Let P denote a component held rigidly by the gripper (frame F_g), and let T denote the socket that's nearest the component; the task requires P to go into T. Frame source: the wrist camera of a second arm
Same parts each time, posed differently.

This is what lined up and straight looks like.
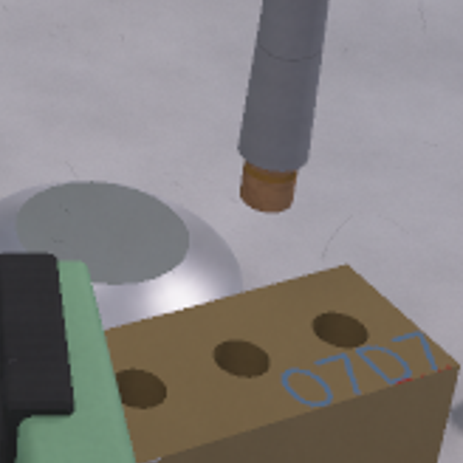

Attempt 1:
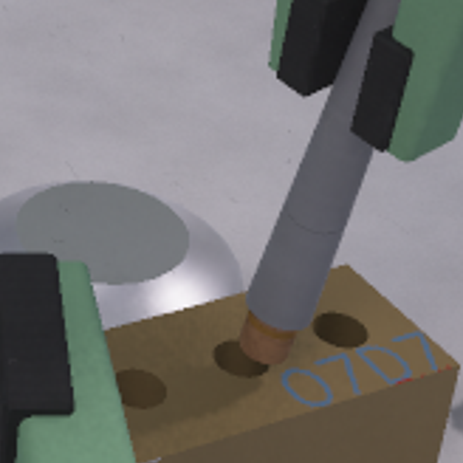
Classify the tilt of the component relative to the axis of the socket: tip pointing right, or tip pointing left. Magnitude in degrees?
9 degrees left
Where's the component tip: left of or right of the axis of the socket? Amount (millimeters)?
3 mm right
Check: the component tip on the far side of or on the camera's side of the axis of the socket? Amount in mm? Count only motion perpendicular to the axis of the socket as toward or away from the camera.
3 mm to the camera's side

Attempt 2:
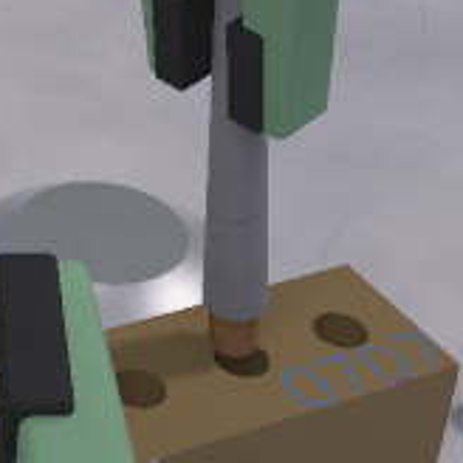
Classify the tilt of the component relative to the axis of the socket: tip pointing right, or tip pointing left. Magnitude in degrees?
6 degrees right
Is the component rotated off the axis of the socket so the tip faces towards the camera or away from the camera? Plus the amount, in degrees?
0 degrees
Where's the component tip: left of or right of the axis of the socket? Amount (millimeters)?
2 mm left
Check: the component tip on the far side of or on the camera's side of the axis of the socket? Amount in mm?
3 mm to the far side

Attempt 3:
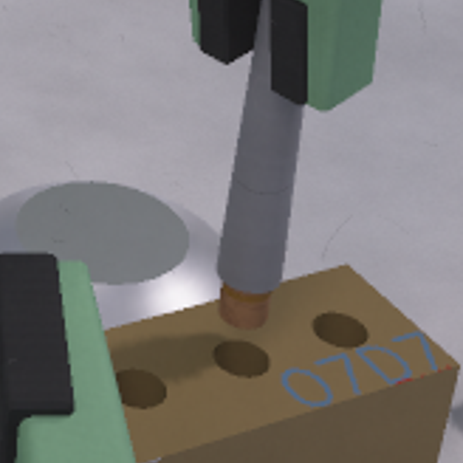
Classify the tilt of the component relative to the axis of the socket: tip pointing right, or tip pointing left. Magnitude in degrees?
0 degrees
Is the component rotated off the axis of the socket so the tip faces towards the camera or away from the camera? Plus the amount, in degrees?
0 degrees
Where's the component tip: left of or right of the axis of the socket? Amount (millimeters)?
1 mm left
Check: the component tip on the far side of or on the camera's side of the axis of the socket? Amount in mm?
4 mm to the far side

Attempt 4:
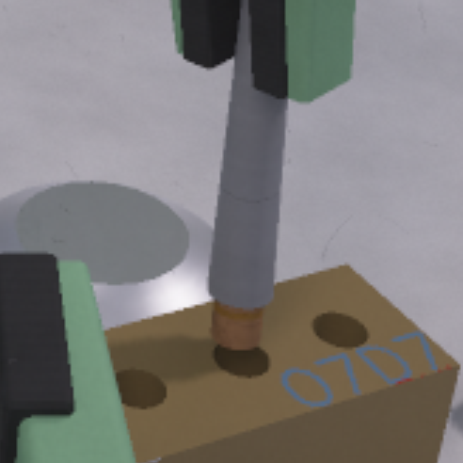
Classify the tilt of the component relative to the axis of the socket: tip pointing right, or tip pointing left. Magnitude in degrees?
2 degrees right
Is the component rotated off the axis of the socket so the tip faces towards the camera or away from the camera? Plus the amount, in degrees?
8 degrees towards
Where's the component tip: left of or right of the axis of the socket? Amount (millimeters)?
2 mm left
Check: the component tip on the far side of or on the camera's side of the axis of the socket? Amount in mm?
2 mm to the far side

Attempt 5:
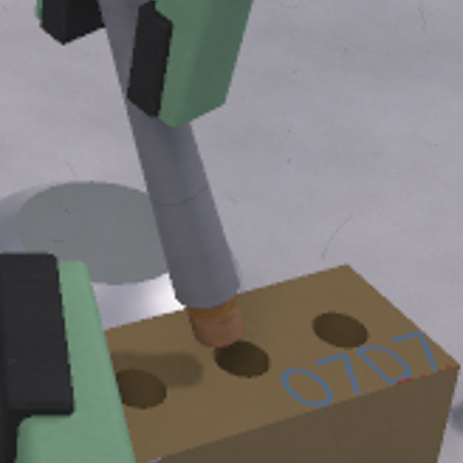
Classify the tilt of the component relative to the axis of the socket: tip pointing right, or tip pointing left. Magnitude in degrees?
20 degrees right
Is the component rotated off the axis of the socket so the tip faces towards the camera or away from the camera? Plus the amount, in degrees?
2 degrees towards
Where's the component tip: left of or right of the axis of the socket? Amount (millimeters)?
4 mm left
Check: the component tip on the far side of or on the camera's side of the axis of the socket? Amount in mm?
3 mm to the camera's side

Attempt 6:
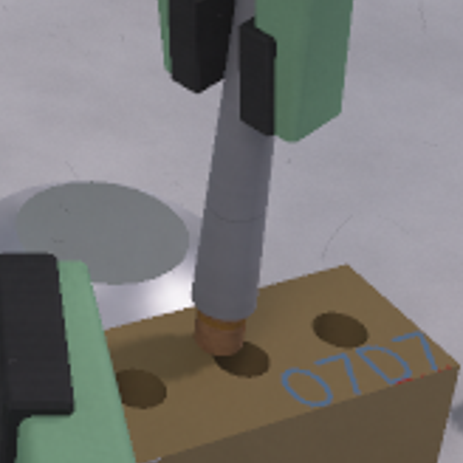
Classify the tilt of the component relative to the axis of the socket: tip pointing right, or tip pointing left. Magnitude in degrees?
0 degrees
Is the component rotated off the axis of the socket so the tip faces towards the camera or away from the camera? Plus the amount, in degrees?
0 degrees
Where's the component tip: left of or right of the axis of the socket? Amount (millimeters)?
4 mm left
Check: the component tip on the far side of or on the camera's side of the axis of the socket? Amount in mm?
2 mm to the far side

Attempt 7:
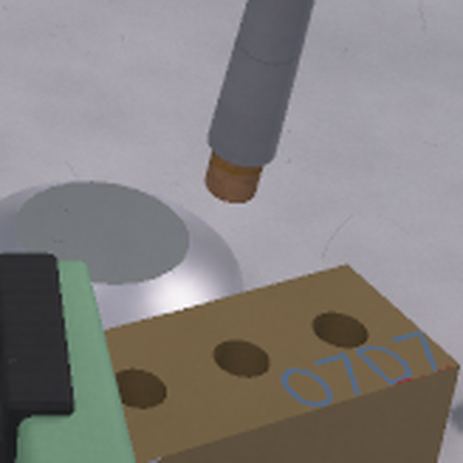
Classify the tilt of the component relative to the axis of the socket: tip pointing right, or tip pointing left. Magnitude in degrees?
6 degrees left
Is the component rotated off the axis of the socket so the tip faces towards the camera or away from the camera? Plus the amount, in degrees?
5 degrees away
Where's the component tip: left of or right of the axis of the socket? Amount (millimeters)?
6 mm left
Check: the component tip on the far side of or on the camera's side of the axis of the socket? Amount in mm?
1 mm to the far side
